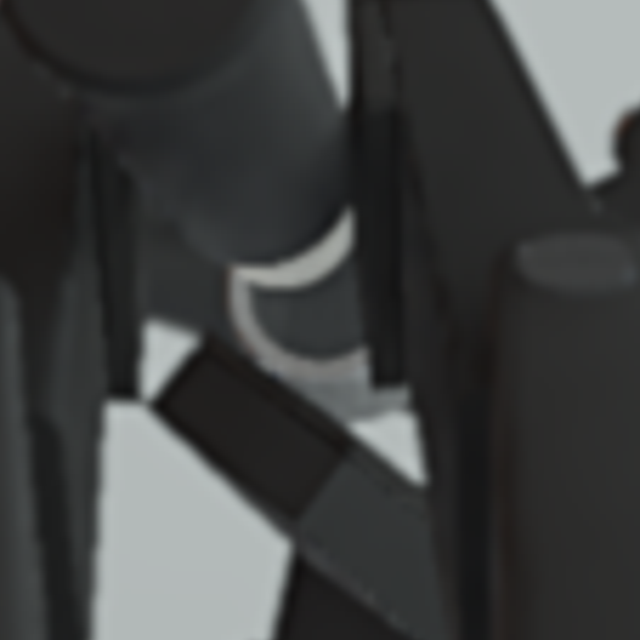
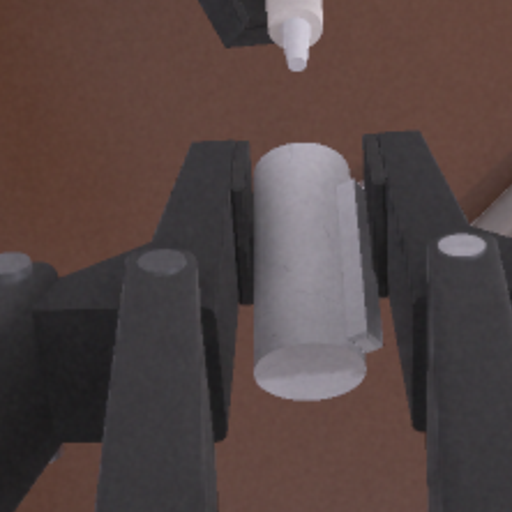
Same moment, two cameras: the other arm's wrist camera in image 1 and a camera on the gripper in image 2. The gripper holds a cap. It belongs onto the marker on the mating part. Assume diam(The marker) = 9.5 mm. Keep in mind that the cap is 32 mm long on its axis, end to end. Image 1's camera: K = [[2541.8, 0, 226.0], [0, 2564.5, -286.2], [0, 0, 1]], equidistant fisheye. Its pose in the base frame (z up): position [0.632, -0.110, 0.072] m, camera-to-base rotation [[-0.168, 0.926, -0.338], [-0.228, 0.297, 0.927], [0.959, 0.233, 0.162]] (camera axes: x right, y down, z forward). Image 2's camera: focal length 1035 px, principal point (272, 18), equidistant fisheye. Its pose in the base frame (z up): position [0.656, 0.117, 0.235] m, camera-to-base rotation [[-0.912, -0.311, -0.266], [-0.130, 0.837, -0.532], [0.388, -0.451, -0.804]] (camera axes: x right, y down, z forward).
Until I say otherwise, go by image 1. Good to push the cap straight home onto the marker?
Yes. It's lined up and straight, so slide it straight on.
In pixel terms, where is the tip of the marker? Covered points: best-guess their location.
(295, 236)
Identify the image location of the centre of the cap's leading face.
(321, 288)
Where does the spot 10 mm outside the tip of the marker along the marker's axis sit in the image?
(309, 262)
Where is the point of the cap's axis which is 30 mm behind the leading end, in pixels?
(352, 342)
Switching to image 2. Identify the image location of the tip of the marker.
(297, 64)
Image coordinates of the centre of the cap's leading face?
(301, 174)
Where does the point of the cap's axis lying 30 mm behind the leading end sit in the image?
(309, 362)
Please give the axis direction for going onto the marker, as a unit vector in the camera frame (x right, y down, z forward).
[-0.01, -0.63, 0.78]
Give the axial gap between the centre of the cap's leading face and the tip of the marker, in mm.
22.2 mm
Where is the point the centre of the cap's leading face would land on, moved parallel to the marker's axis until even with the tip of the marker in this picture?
(296, 65)
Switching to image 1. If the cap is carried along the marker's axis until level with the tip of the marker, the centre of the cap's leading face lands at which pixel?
(291, 235)
